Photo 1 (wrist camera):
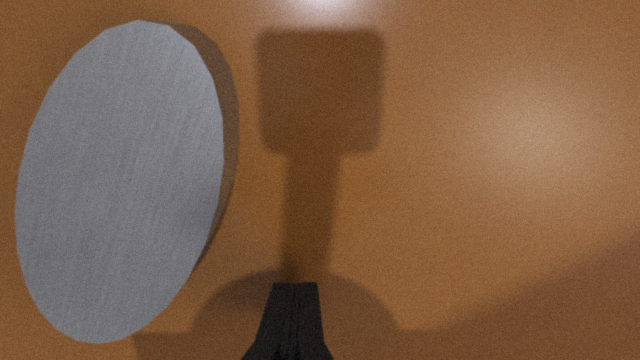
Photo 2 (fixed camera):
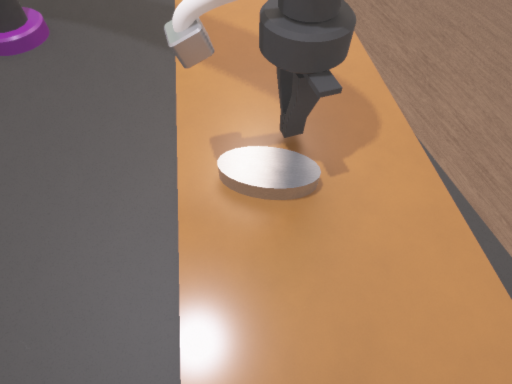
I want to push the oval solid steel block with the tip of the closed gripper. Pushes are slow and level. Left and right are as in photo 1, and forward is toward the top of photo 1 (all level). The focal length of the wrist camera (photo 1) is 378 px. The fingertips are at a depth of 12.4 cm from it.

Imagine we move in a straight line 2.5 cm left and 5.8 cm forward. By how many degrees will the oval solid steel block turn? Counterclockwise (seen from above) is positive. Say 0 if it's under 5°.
25

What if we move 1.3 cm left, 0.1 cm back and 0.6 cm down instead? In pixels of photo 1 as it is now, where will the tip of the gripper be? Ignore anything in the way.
(259, 302)
